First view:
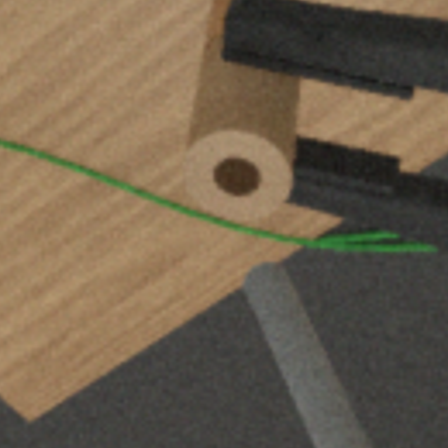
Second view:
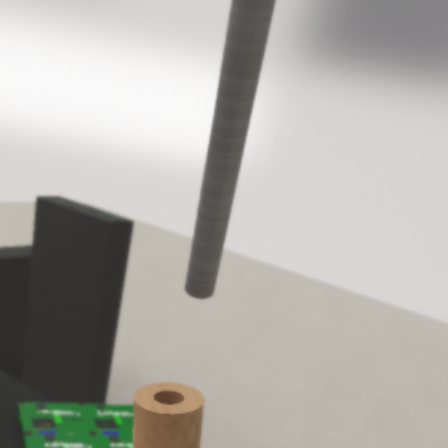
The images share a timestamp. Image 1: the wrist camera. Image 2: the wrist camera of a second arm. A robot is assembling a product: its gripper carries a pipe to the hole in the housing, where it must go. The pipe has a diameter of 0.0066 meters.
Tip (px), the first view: (264, 279)
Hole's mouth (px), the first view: (237, 176)
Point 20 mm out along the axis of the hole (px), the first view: (226, 258)
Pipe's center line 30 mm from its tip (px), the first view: (330, 420)
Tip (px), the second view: (199, 289)
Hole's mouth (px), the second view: (168, 397)
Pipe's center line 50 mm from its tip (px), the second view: (250, 18)
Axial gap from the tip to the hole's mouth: 29.4 mm
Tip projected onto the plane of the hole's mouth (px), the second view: (190, 409)
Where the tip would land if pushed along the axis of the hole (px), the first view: (277, 156)
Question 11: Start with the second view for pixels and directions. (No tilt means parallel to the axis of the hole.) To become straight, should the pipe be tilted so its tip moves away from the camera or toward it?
It should be tilted so its tip moves toward the camera.
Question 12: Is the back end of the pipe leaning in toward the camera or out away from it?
toward
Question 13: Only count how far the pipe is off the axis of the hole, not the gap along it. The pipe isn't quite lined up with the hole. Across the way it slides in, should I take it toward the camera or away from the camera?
away
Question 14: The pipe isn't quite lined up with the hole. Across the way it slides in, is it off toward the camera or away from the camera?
toward
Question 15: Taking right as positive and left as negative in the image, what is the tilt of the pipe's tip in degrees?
-5°
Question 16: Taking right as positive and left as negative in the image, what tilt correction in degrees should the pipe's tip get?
5°
